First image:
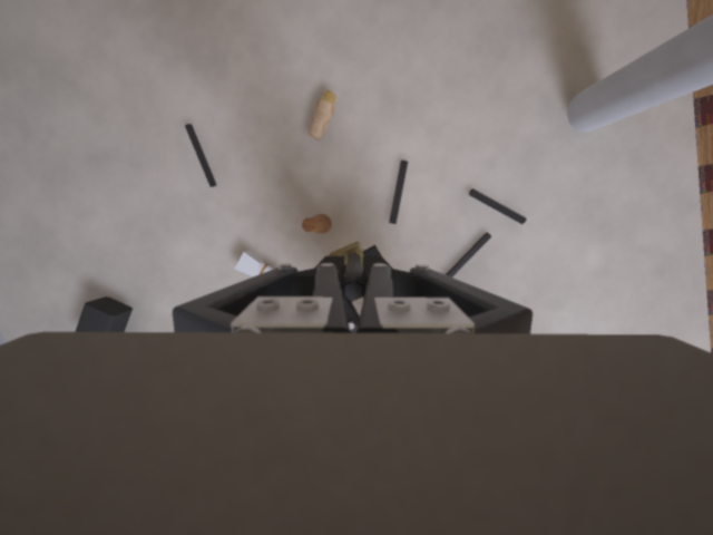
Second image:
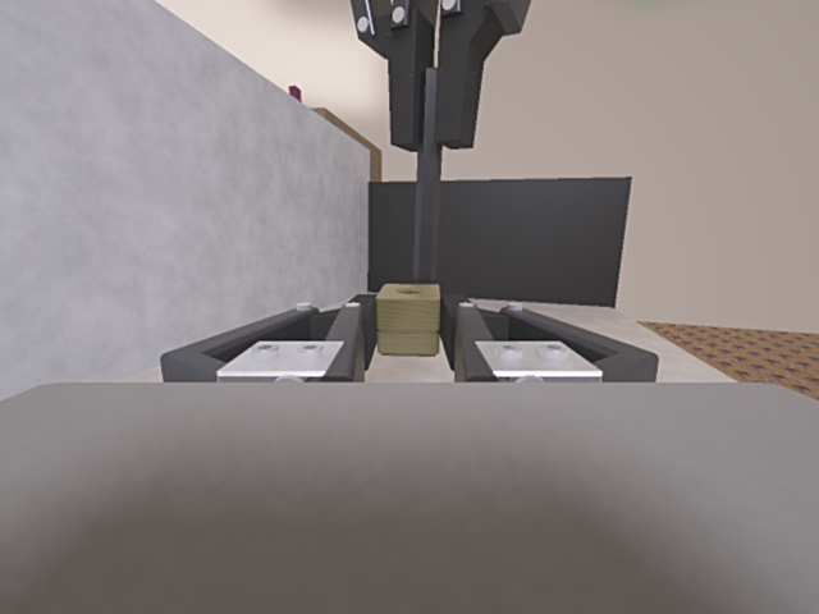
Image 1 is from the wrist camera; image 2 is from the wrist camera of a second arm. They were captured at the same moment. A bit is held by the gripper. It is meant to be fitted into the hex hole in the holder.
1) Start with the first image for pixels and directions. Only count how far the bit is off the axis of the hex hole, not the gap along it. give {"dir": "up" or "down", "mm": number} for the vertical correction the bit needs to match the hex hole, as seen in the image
{"dir": "down", "mm": 8}
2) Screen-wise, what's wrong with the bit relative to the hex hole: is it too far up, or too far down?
It's too far up on the screen.
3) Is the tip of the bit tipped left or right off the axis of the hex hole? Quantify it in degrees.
1 degree left
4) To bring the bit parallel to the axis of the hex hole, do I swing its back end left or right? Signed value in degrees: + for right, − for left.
-1
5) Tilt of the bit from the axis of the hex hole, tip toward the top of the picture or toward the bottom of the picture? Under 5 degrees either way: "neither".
neither
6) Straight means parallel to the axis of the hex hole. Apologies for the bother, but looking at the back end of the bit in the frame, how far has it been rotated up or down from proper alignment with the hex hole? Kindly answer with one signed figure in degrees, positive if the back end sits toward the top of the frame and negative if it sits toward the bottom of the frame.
+2°
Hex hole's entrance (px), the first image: [350, 269]
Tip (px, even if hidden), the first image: [353, 258]
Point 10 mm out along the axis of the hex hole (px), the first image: [349, 273]
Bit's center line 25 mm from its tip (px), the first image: [353, 266]
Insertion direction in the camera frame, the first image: [0.01, -0.24, 0.97]
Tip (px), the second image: [424, 279]
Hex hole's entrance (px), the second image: [409, 290]
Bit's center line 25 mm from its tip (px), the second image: [427, 217]
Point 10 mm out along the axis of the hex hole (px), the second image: [409, 266]
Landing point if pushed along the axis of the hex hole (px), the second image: [424, 287]
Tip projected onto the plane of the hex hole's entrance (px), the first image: [353, 257]
